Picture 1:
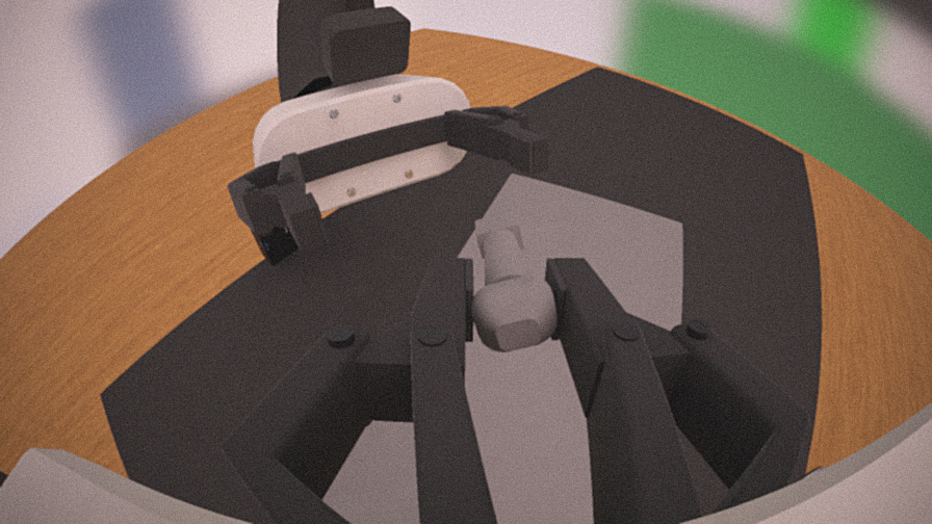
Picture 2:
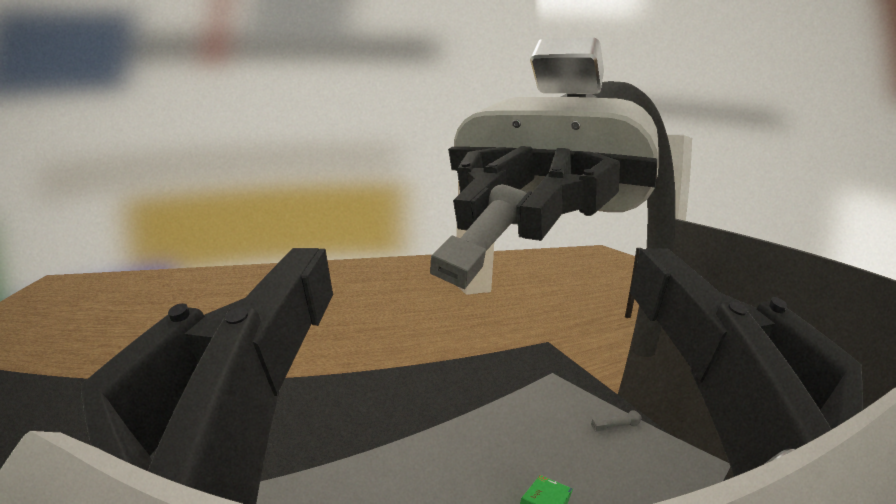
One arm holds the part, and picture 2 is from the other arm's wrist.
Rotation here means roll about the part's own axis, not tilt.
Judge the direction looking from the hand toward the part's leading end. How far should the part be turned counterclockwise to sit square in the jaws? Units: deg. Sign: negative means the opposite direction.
-15.6

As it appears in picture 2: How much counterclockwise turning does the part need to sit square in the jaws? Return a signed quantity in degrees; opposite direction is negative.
+15.6

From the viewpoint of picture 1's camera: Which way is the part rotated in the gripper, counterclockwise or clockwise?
counterclockwise

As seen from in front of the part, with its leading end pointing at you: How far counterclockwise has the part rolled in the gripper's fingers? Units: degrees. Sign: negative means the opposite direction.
-15.6
